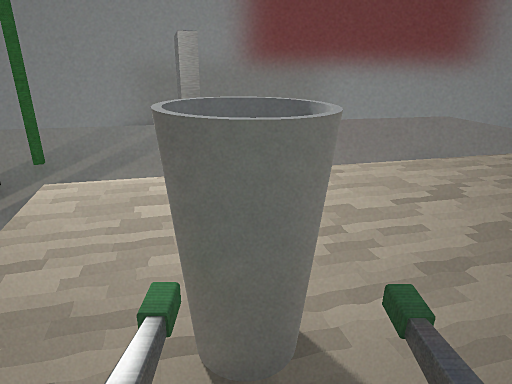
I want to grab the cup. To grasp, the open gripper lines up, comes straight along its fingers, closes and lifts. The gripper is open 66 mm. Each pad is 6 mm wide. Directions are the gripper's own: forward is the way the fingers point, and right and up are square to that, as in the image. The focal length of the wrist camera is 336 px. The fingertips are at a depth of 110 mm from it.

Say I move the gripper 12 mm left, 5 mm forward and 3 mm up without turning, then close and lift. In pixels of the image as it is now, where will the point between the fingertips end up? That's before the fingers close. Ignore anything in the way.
[244, 277]

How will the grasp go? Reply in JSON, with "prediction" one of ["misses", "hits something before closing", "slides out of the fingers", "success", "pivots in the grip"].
{"prediction": "misses"}
